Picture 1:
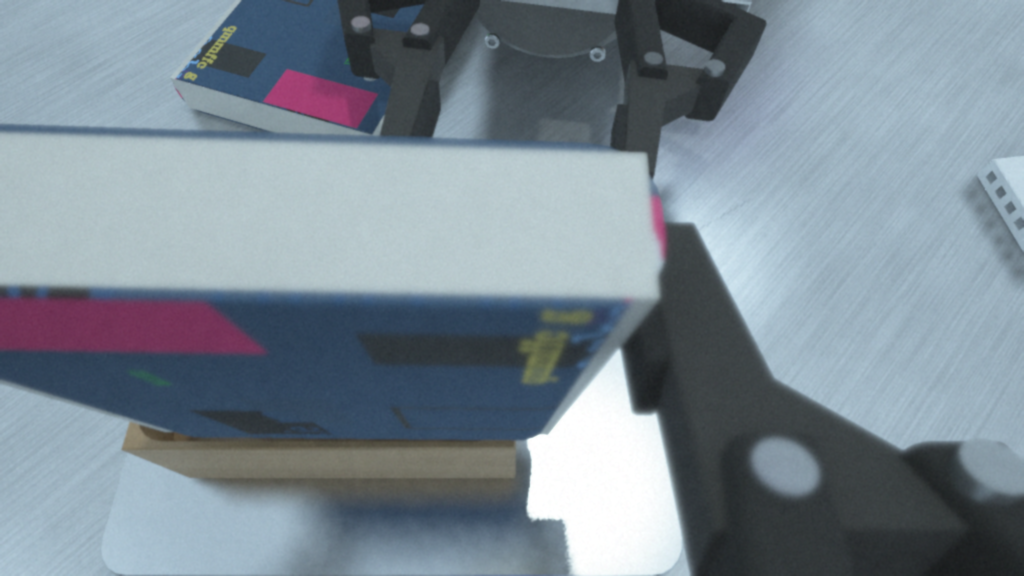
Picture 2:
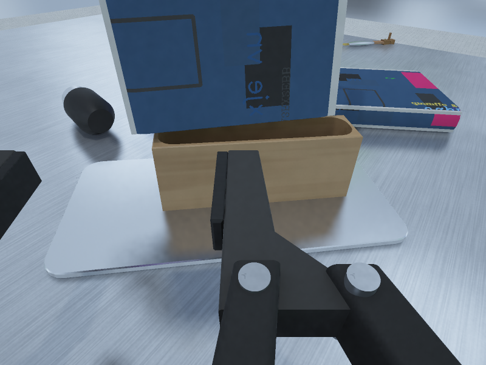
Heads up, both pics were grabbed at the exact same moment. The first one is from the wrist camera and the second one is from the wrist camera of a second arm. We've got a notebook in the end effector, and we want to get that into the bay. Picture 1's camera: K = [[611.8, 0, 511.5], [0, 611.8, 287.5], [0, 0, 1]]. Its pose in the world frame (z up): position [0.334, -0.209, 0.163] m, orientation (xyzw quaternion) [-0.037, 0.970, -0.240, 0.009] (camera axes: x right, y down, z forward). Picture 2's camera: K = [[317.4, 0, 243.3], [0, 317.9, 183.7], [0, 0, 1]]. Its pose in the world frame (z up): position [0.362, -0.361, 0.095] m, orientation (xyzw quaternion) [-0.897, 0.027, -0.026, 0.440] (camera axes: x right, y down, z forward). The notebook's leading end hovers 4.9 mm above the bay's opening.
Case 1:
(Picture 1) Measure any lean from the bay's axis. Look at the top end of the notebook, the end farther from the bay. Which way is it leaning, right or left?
Right

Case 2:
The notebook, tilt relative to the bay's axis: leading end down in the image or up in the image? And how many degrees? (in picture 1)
Up, 7 degrees

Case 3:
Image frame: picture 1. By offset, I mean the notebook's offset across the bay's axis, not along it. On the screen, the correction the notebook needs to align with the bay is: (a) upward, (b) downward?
(a) upward

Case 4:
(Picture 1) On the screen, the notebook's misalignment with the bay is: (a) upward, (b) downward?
(b) downward
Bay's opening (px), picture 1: (324, 403)
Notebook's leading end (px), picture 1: (365, 400)
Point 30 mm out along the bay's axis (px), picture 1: (277, 351)
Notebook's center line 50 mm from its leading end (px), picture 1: (300, 329)
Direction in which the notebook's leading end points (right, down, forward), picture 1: [-0.05, 0.36, 0.93]
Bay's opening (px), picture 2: (257, 129)
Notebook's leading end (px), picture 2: (233, 118)
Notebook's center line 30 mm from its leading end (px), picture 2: (227, 35)
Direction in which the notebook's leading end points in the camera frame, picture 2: [0.04, 0.85, 0.52]
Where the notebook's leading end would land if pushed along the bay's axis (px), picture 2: (233, 129)
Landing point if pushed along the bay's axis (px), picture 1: (370, 407)
